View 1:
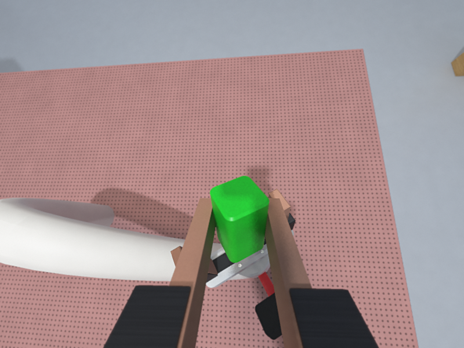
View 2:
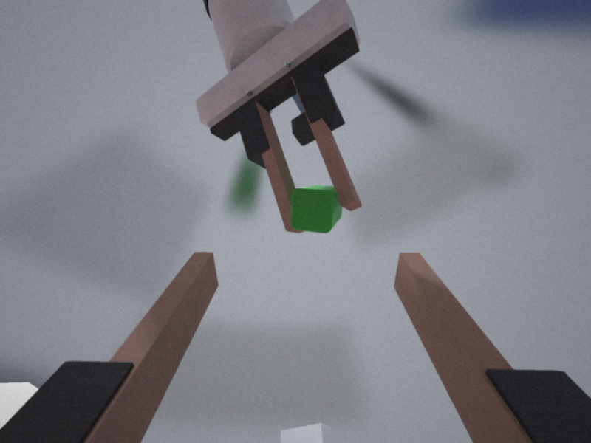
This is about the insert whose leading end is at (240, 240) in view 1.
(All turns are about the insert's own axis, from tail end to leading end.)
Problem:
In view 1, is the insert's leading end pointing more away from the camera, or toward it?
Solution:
Away
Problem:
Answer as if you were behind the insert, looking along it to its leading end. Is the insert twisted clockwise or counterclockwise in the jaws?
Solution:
Counterclockwise
